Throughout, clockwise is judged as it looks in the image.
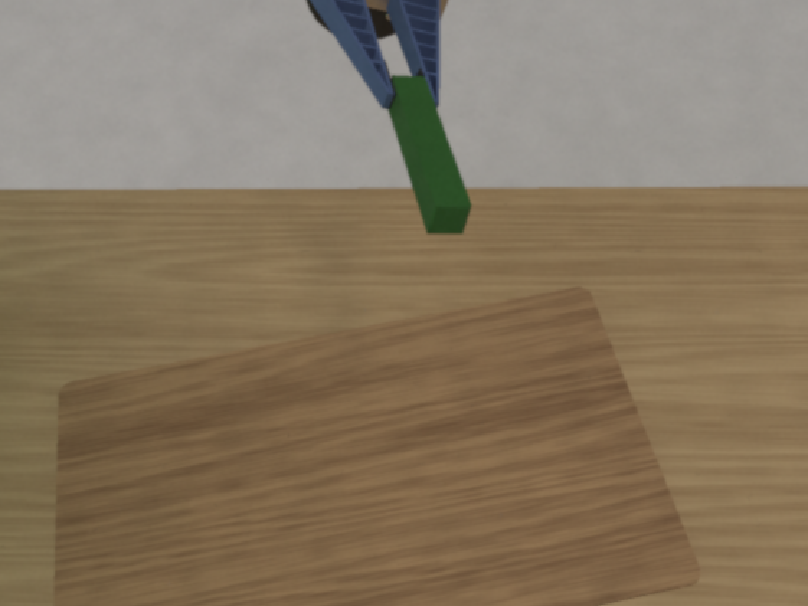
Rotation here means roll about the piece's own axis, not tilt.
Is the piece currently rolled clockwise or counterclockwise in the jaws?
Counterclockwise
